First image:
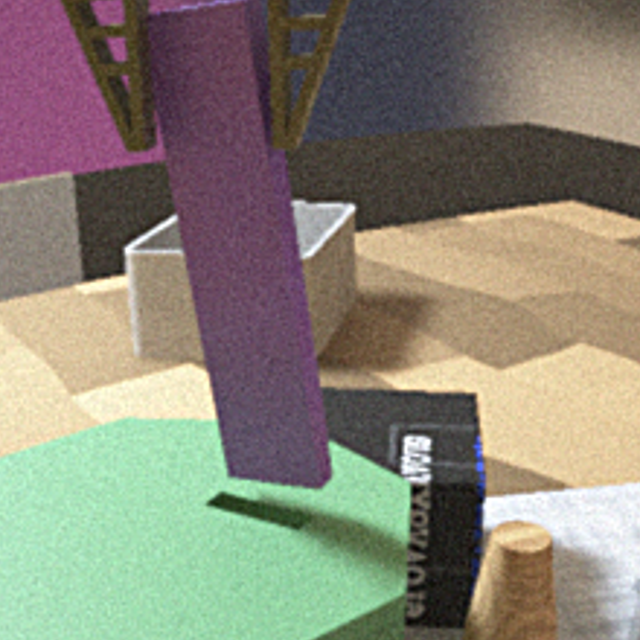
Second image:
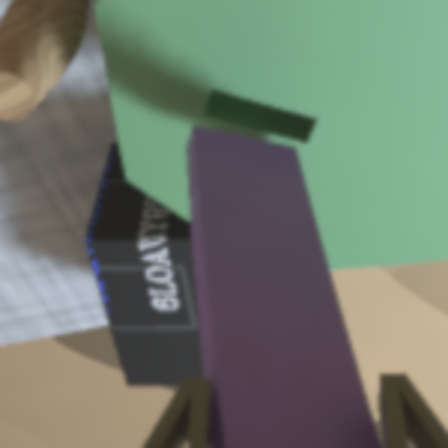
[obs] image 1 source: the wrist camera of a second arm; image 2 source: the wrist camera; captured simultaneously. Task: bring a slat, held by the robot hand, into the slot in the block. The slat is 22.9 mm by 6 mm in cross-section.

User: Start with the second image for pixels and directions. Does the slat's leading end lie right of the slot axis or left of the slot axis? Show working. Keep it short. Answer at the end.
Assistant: Leading end at (241,147), slot at (260,117)
Gap along the axis ≈ 6.3 mm
Pushed straight in, it lands at (242,131)
Its miss has a component of 18.1 px left
Scale that way ≈ 4.57 px/mm
Offset = 18.1 / 4.57 = 4.0 mm
Answer: Left

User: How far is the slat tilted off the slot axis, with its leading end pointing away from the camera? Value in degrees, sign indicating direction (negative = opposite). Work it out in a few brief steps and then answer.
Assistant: If it were straight, the slat would be seen about 34° from end-on
It's seen about 33° from end-on
Its back end leans 34 - 33 = 1° toward the camera, so its leading end points away from the camera
Answer: 1

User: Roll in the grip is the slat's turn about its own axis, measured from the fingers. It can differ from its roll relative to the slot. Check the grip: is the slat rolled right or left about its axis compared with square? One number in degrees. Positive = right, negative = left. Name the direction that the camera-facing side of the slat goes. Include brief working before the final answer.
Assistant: Across its leading end, its midline runs from (189,136) to (291,157)
Square in the fingers, that would run from (187,150) to (294,143)
So it's rolled about 18° right
Answer: 18

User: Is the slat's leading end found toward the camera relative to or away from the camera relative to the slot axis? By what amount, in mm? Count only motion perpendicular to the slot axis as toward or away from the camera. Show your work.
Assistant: The second image: leading end at (241,147), slot at (260,117)
The first image: leading end at (280,477), slot at (258,510)
Let g be the gap along the axis, d the offset away from the second image's camera, and s the offset to the right in the second image
s ≈ -4.0 mm
In the second image it looks 6.6 mm out along the axis: 0.54 g + 0.84 d + 0.02 s = 6.6
In the first image it looks 6.8 mm out along the axis: 0.87 g + 0.47 d + 0.15 s = 6.8
Solving: g = 6.4 mm, d = 3.8 mm
Answer: Away, 3.8 mm
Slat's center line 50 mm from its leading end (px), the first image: (241,253)
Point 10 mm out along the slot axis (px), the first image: (256,469)
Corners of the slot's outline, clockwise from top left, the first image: (203,505), (220,491), (315,515), (299,531)
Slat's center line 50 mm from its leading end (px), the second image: (269,306)
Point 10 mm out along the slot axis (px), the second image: (260,142)
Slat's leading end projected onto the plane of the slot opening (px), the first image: (281,503)
